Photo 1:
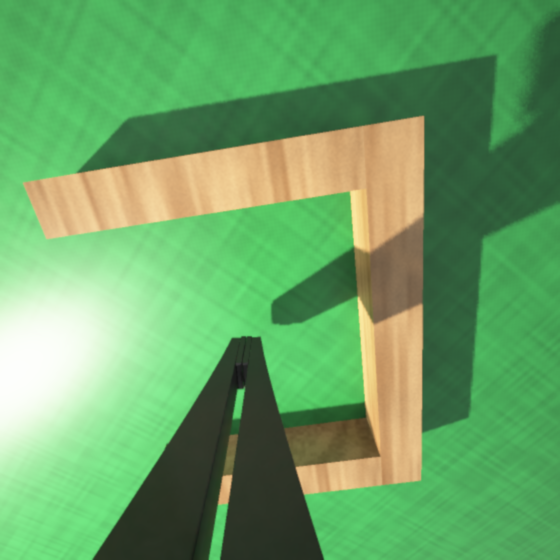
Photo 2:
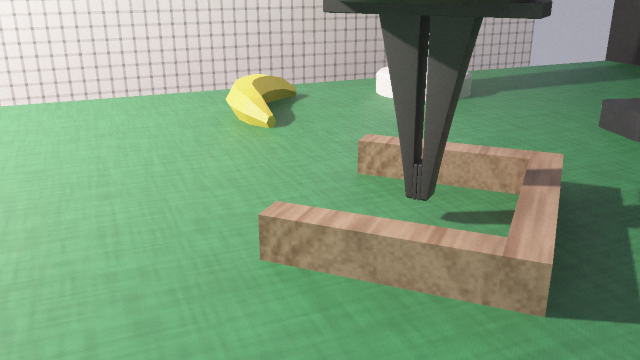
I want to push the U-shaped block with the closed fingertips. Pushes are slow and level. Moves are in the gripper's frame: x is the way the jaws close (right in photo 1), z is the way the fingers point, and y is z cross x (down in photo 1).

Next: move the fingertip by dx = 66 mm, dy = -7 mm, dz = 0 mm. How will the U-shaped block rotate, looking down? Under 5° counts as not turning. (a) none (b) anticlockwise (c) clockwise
a

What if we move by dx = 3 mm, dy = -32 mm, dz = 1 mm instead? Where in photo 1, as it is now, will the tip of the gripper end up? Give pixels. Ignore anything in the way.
(250, 259)
